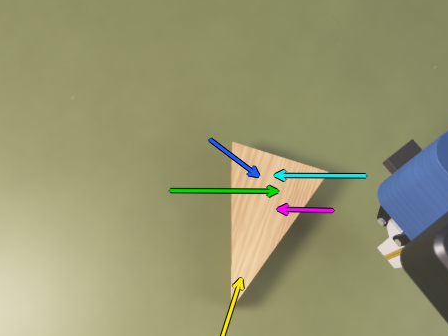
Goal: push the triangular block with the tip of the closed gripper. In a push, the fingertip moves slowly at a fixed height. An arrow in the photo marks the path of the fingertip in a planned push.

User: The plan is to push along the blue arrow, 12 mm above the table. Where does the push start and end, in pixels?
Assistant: From (210, 140) to (257, 175)

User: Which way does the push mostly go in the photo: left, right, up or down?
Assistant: right

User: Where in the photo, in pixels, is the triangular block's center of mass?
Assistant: (263, 209)

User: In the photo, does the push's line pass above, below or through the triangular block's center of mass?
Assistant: Above it

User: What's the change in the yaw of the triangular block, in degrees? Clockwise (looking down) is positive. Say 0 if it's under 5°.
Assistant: 21
